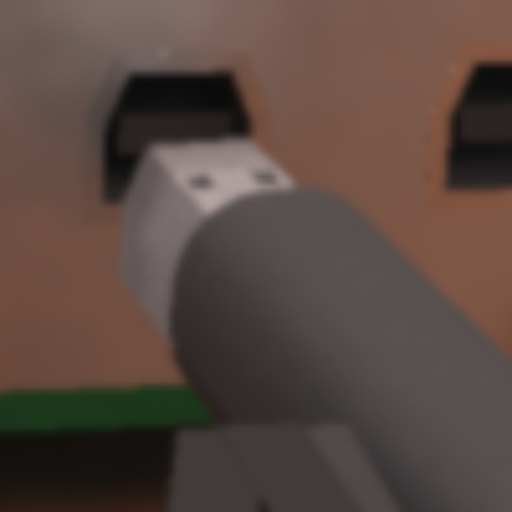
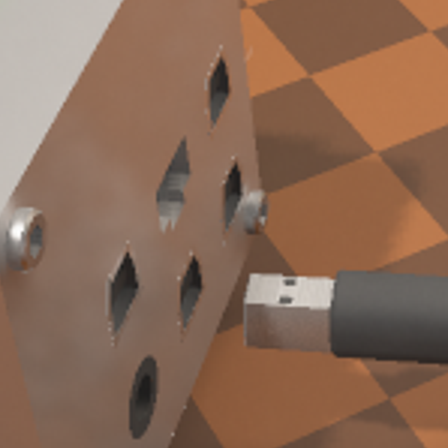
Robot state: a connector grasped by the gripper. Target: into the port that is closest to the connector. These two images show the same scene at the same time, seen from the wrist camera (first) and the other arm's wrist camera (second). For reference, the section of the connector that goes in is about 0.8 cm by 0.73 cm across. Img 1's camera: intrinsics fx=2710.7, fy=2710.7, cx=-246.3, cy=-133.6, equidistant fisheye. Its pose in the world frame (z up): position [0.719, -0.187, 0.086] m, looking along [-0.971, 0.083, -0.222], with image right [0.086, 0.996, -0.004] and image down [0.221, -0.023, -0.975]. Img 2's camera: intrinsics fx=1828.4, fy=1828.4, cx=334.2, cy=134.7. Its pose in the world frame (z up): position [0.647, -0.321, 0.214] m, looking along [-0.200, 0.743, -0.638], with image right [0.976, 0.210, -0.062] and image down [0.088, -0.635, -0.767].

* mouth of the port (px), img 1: (177, 137)
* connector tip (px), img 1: (194, 207)
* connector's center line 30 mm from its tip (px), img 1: (409, 452)
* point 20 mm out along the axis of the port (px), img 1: (258, 267)
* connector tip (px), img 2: (248, 307)
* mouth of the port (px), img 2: (190, 289)
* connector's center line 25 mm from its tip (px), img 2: (431, 319)
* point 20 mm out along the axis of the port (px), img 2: (331, 309)
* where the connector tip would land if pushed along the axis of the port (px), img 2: (189, 299)
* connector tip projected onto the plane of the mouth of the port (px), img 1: (163, 155)
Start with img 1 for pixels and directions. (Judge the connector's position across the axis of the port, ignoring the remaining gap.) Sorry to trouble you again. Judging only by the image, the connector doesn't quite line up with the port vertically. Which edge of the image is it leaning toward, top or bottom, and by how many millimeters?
Bottom, 1.0 mm
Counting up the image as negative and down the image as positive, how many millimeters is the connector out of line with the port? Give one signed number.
+1.0 mm
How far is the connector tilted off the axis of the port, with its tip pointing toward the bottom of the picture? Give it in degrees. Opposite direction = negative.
-1.2
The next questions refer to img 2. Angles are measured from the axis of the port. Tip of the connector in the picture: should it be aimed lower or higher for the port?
higher
